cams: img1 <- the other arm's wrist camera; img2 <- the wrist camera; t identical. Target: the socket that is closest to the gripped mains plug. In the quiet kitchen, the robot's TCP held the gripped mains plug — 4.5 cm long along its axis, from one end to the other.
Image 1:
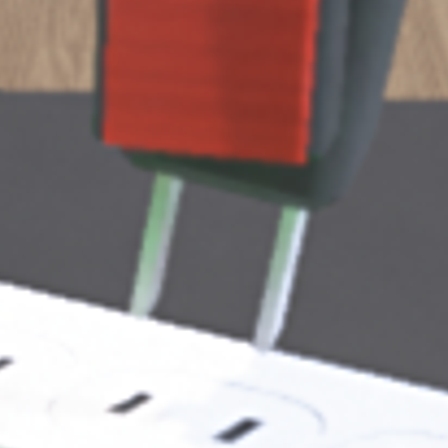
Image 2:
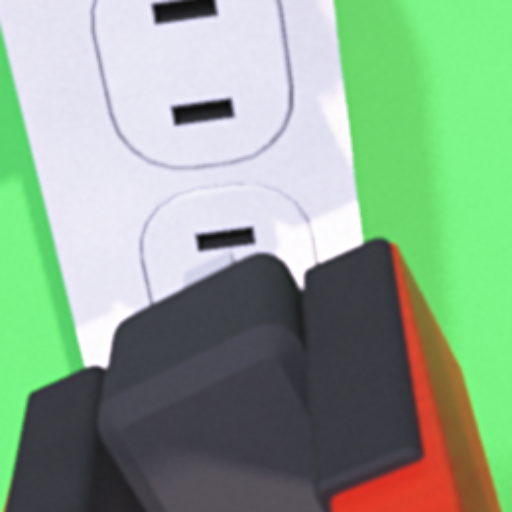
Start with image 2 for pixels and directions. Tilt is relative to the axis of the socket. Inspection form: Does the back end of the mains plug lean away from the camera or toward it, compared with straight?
The back end leans 11.0° toward the camera.

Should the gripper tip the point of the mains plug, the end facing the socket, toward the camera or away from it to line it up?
Toward the camera

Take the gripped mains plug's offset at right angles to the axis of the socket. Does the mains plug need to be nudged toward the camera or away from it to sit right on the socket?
Away from it

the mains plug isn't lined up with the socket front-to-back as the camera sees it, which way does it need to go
back, away from the camera

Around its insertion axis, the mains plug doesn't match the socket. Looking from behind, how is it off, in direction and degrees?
Counter-clockwise by 18.8°

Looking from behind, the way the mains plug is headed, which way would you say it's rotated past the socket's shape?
Counterclockwise.
